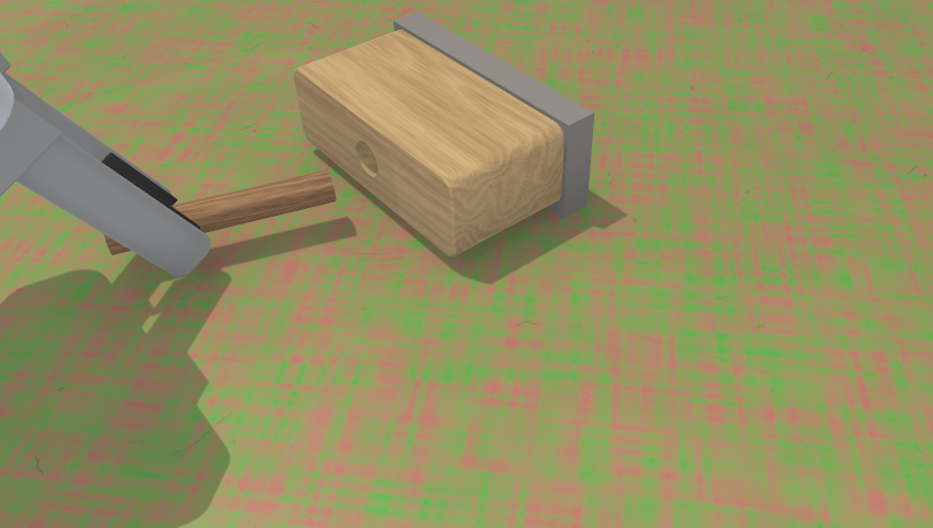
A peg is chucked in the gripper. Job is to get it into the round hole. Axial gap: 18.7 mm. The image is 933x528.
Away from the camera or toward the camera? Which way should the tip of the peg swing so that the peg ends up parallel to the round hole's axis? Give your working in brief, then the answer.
If it were straight, the peg would be seen about 69° from end-on
It's seen about 84° from end-on
Its rear end leans 84 - 69 = 15° away from the camera, so its tip points toward the camera
So: away
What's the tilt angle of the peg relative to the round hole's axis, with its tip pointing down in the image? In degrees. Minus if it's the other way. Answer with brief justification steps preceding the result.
Tip at (331, 185)
50 mm back along its center line: (214, 213)
If it were straight, that would be at (226, 233)
The difference has a component of 23.6 px up in the image
At about 2.47 px/mm, that's 23.6 / 2.47 = 9.6 mm
Its rear end leans asin(9.6 / 50) = 11° that way, so its tip points down in the image
So: +11
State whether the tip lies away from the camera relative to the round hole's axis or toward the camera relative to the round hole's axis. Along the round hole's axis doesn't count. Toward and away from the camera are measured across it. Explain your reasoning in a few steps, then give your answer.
Tip at (331, 185), round hole at (366, 158)
Gap along the axis ≈ 18.7 mm
Pushed straight in, it lands at (368, 169)
Its miss has a component of 3.2 px away from the camera
Scale that way ≈ 0.93 px/mm
Offset = 3.2 / 0.93 = 3.4 mm
So: away
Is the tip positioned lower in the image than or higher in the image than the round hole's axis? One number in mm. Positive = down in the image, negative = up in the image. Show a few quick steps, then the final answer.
Tip at (331, 185), round hole at (366, 158)
Gap along the axis ≈ 18.7 mm
Pushed straight in, it lands at (368, 169)
Its miss has a component of 10.0 px down in the image
Scale that way ≈ 2.31 px/mm
Offset = 10.0 / 2.31 = 4.3 mm
So: +4.3
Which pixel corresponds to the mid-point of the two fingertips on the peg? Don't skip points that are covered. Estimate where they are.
(171, 231)
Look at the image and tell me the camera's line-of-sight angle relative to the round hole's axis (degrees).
66
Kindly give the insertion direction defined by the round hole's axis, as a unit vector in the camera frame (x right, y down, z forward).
[0.78, -0.42, 0.46]
